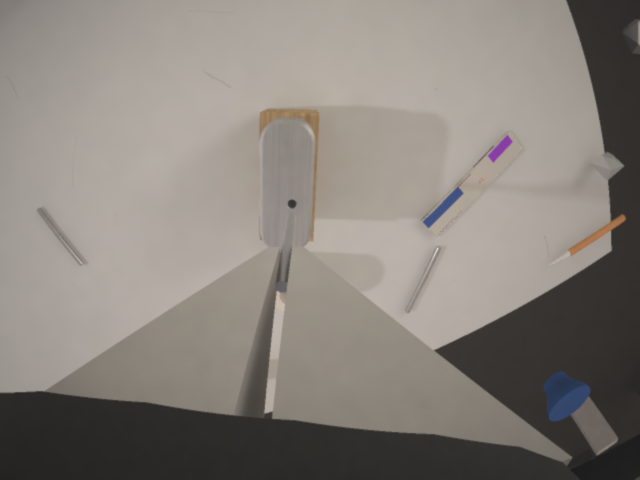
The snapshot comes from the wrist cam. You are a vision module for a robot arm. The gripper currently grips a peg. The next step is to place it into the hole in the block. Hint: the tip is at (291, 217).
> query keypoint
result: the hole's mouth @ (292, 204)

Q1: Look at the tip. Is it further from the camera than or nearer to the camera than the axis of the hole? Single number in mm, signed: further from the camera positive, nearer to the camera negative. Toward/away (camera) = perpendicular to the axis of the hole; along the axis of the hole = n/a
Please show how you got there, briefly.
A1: Tip at (291, 217), hole at (292, 204)
Gap along the axis ≈ 11.9 mm
Pushed straight in, it lands at (292, 208)
Its miss has a component of 4.1 px further from the camera
Scale that way ≈ 2.02 px/mm
Offset = 4.1 / 2.02 = 2.0 mm
Answer: 2.0
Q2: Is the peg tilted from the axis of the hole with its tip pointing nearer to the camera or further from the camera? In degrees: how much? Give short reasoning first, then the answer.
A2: If it were straight, the peg would be seen about 21° from end-on
It's seen about 21° from end-on
Its rear end leans 21 - 21 = 0°
Answer: 0°
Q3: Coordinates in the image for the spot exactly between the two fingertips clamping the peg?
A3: (286, 252)
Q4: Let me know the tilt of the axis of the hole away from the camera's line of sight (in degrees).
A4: 18°
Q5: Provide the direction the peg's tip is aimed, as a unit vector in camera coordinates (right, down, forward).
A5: [-0.02, -0.42, 0.91]
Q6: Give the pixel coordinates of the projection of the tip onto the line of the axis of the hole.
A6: (291, 212)
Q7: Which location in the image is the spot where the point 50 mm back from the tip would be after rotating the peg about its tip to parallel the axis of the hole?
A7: (287, 274)
